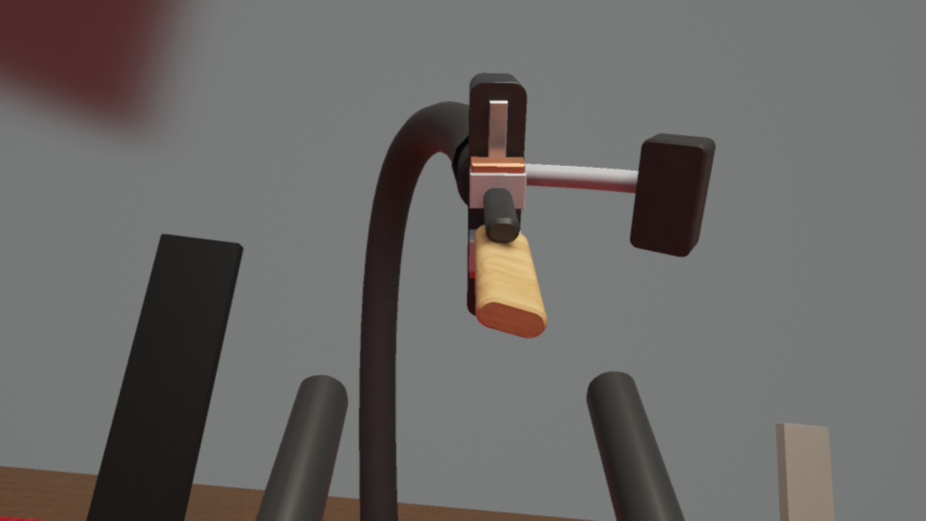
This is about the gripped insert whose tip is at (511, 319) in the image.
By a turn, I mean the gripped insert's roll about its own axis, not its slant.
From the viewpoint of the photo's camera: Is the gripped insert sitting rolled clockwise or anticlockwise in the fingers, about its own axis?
clockwise
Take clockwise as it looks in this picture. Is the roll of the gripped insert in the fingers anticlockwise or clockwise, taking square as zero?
clockwise
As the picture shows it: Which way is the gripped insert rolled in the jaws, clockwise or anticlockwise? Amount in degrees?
18° clockwise
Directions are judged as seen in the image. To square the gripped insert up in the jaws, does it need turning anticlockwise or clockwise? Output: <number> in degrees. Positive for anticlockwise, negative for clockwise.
18
